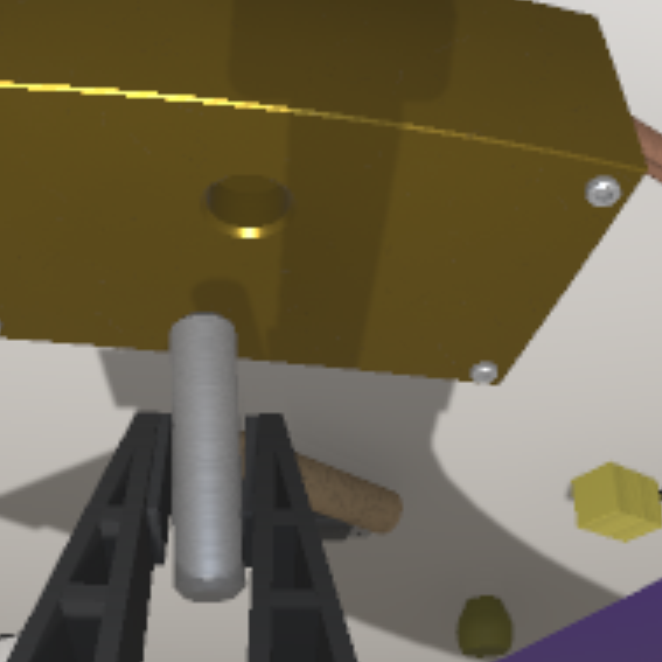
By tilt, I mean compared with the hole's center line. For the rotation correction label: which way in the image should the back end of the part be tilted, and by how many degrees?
Left, 4°
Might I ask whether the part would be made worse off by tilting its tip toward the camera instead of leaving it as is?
Yes
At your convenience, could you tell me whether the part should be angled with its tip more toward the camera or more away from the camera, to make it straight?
Away
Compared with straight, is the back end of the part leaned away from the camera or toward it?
Away from the camera
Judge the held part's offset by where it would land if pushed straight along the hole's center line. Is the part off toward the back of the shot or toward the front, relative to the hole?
Toward the back
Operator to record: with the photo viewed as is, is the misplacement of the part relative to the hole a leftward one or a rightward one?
Leftward
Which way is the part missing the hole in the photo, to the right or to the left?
It's missing it to the left.
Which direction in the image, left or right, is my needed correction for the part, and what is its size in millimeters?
Right, 5.9 mm
